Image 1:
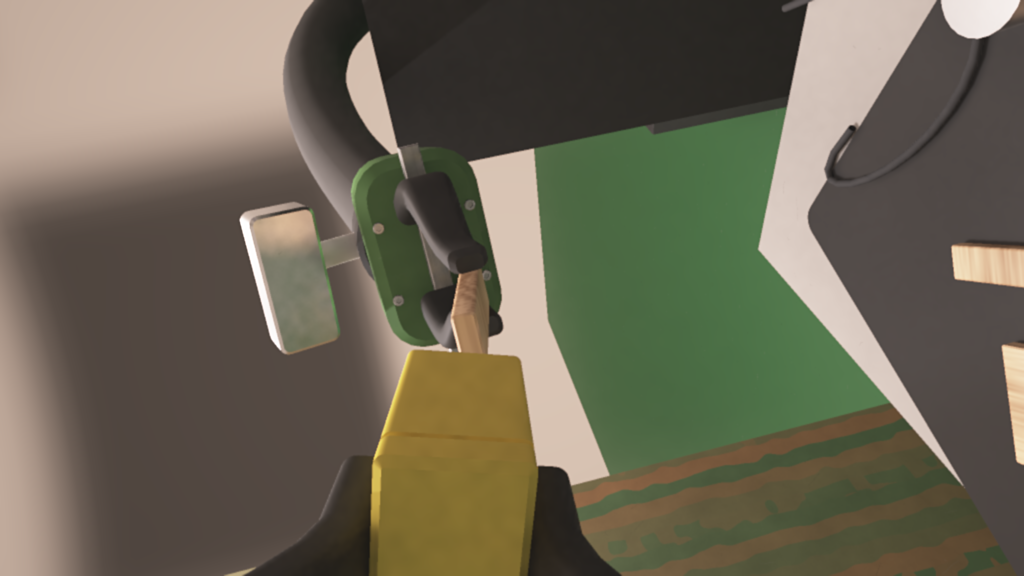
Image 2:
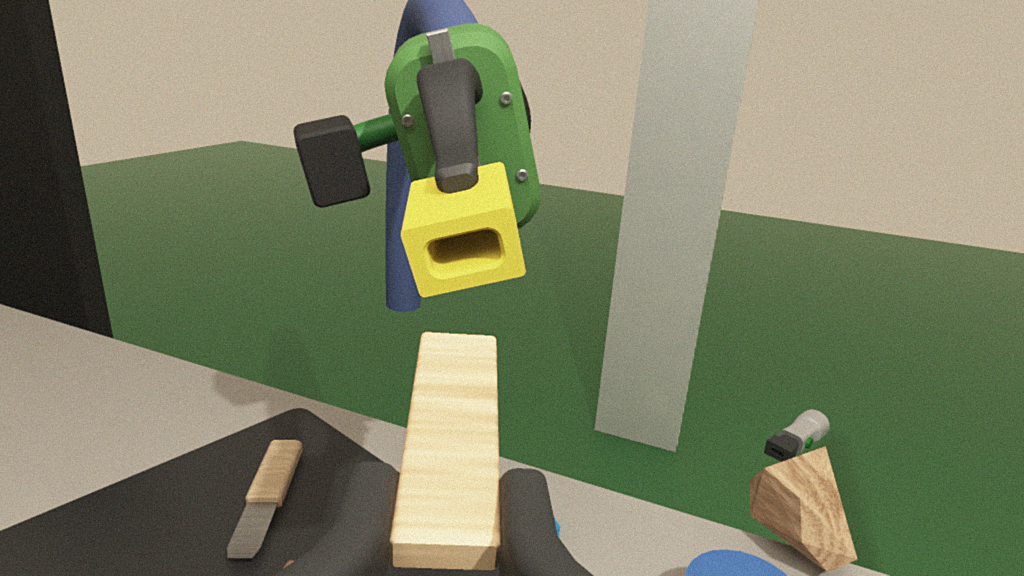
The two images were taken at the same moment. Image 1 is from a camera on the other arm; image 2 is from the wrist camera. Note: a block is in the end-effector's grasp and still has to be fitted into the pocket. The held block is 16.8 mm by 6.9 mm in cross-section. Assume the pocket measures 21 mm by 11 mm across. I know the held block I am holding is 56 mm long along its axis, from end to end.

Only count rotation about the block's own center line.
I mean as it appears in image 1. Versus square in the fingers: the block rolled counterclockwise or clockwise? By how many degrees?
0°
